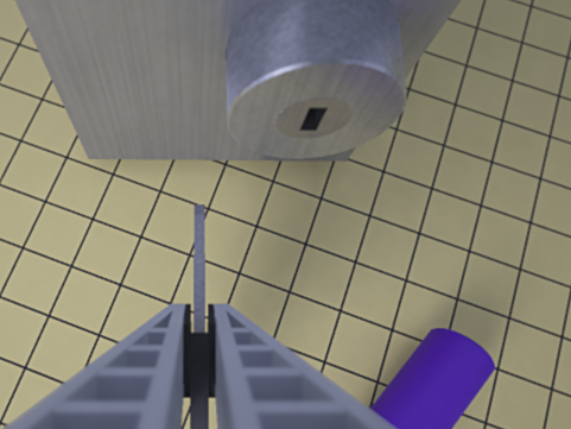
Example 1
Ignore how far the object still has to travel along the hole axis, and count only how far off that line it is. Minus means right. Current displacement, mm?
21.2 mm

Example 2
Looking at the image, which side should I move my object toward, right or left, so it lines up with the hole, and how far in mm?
Right, 21.2 mm

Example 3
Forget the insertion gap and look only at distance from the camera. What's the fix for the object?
Move it toward the camera.

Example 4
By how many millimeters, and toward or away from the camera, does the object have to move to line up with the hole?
19.7 mm toward the camera.
